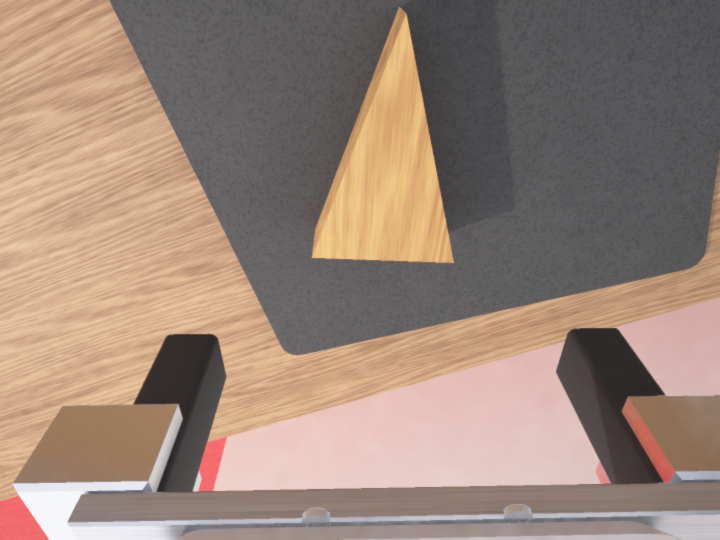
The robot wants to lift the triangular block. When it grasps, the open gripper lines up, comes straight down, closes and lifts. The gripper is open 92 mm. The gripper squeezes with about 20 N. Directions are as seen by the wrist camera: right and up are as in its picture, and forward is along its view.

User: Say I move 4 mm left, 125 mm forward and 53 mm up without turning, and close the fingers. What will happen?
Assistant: It's held firmly, and lifts cleanly.
